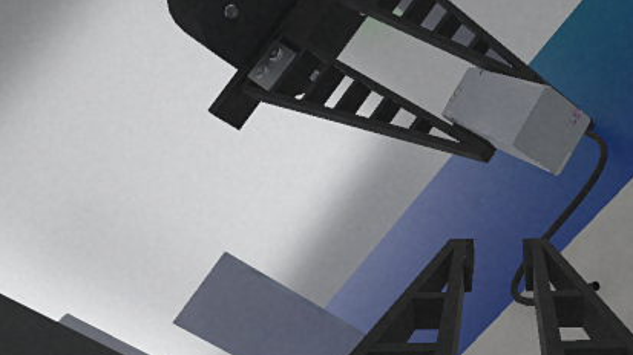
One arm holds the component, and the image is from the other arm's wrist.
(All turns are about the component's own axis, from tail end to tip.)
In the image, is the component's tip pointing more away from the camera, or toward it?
Toward
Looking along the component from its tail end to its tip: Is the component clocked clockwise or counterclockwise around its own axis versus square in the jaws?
Clockwise
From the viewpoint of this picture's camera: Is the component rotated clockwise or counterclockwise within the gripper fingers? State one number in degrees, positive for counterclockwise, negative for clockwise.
+6
